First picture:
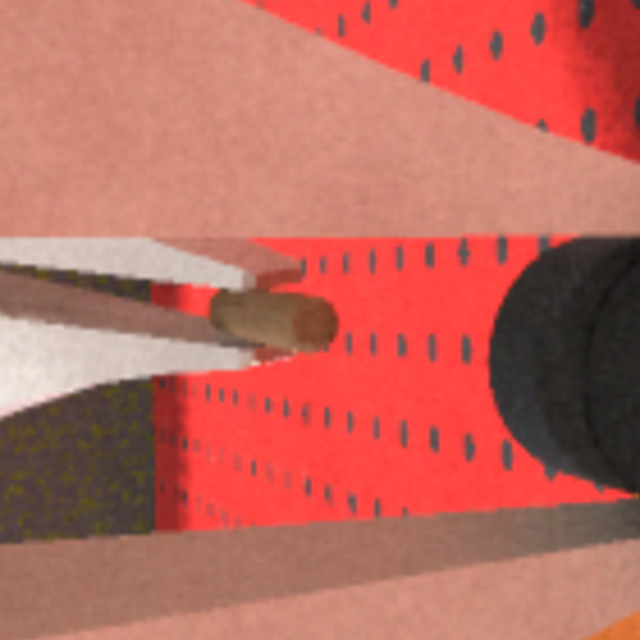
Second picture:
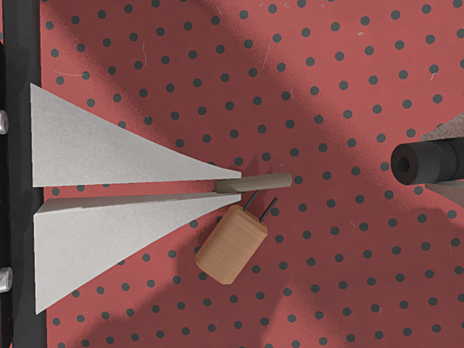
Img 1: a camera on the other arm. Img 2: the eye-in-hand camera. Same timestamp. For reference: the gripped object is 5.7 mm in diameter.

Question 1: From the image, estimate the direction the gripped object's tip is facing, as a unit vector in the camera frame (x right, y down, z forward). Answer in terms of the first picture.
[0.52, 0.01, -0.86]
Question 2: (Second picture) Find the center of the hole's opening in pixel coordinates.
(403, 164)
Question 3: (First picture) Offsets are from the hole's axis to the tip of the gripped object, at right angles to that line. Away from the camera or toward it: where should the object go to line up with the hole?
Away from it
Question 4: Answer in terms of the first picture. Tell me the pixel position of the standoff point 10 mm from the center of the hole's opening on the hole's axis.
(535, 346)
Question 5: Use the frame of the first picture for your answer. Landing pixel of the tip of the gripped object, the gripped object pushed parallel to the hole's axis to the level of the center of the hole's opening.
(529, 361)
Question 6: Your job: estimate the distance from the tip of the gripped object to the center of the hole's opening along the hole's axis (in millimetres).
47.4 mm
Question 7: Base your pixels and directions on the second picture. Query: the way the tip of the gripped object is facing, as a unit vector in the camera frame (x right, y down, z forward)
[0.99, -0.11, -0.04]
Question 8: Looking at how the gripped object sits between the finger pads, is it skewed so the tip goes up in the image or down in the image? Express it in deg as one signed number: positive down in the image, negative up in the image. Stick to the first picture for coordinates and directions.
-7
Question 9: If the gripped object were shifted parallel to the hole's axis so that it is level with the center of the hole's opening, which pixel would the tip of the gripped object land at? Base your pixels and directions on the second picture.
(412, 165)
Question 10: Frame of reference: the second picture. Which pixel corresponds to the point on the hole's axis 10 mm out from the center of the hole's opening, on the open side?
(378, 167)
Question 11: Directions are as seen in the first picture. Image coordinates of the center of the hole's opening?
(596, 355)
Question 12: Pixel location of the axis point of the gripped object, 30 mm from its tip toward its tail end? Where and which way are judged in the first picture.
(231, 309)
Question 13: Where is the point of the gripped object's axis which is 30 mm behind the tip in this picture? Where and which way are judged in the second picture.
(215, 187)
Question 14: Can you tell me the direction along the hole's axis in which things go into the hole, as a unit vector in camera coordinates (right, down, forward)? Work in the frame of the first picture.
[0.53, 0.00, -0.85]
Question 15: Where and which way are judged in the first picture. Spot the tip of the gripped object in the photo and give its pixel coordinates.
(313, 325)
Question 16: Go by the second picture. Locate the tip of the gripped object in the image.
(290, 179)
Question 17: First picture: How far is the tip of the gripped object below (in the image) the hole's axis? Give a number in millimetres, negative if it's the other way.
1.2
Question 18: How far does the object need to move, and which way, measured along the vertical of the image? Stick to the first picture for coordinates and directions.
1.2 mm toward the top
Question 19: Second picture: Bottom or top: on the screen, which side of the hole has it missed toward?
bottom
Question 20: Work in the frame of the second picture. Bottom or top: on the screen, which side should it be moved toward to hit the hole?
top
